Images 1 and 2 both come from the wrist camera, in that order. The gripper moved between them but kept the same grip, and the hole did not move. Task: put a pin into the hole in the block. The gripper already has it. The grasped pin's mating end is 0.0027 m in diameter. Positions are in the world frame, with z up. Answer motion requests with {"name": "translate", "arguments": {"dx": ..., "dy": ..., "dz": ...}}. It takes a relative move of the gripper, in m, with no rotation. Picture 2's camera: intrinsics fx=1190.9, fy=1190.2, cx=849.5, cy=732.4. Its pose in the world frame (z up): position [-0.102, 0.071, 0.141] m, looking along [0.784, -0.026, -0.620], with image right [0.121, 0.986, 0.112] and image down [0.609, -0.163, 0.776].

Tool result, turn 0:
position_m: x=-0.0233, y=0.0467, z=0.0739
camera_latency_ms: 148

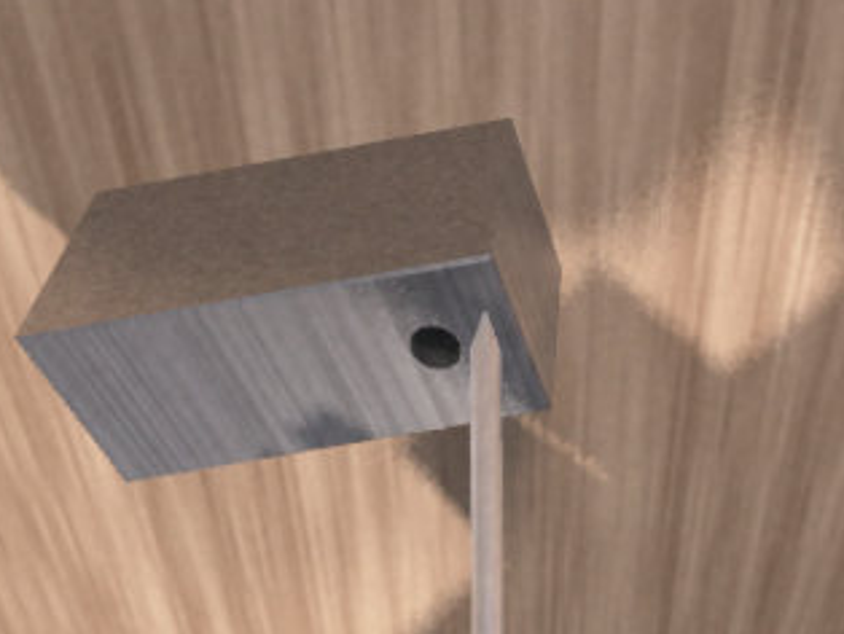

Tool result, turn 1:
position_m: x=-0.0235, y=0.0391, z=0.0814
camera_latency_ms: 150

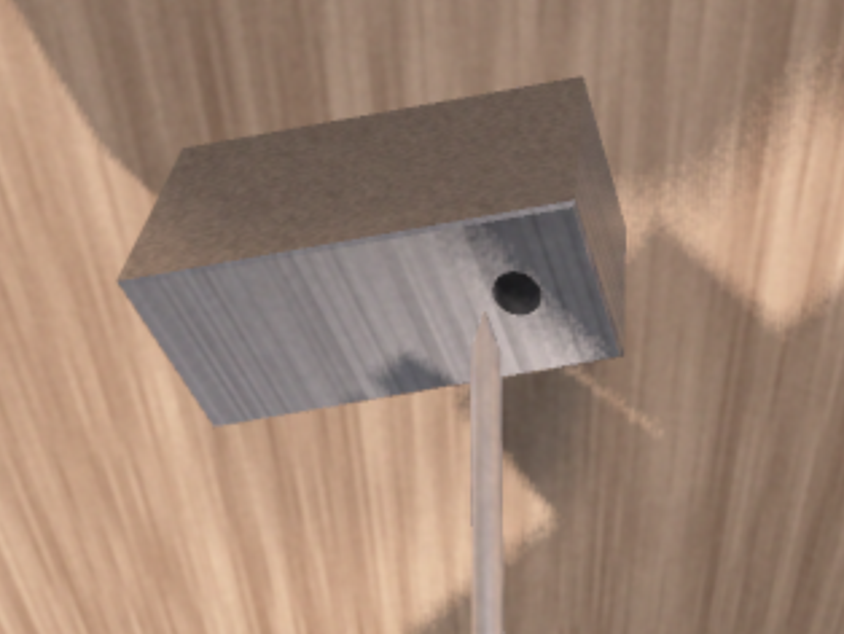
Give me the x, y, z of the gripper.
x=-0.0235, y=0.0391, z=0.0814
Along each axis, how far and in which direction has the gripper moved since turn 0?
x=-0.0002, y=-0.0076, z=0.0075
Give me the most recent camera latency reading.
150 ms
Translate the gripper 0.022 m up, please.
{"name": "translate", "arguments": {"dx": 0.0000, "dy": 0.0000, "dz": 0.0220}}
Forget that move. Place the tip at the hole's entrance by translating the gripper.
{"name": "translate", "arguments": {"dx": 0.0035, "dy": 0.0014, "dz": -0.0086}}
